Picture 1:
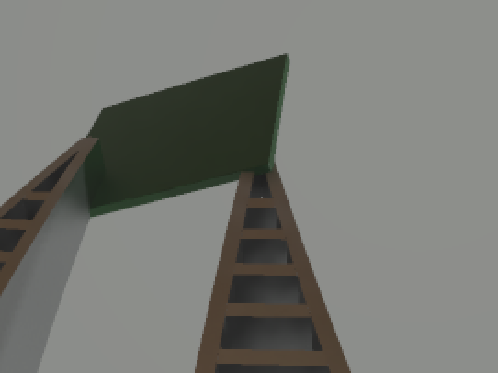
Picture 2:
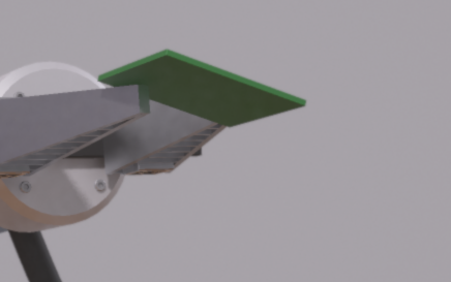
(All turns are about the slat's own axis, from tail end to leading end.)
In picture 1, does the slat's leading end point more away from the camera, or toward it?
away
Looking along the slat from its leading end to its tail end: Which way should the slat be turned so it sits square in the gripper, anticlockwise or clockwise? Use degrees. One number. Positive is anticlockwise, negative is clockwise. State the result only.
17.7
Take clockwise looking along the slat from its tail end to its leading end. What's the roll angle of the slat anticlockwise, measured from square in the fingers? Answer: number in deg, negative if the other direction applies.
17.7
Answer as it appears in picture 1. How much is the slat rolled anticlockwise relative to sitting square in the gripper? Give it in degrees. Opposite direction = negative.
17.7
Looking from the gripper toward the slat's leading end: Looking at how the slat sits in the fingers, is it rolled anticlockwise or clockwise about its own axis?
anticlockwise
